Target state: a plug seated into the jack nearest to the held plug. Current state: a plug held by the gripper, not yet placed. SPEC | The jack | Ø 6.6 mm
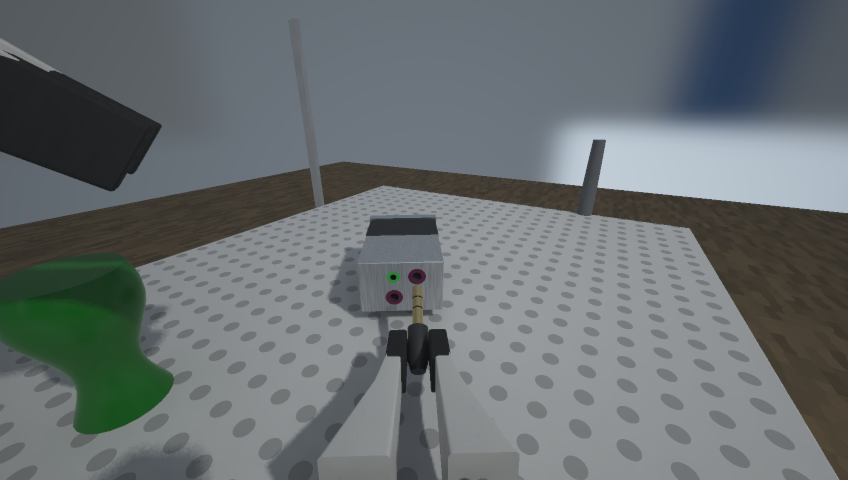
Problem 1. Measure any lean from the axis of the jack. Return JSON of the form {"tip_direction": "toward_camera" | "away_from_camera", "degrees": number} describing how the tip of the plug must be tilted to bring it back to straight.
{"tip_direction": "away_from_camera", "degrees": 20}
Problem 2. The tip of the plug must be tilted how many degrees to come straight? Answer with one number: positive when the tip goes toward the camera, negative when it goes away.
-20°
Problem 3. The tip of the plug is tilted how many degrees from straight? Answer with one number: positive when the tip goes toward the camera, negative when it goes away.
+20°
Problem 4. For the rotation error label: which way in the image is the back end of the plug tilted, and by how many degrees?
Left, 2°
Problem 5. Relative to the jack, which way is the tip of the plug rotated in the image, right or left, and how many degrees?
Right, 2 degrees
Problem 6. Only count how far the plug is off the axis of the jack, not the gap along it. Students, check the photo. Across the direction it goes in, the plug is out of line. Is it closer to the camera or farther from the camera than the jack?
Closer
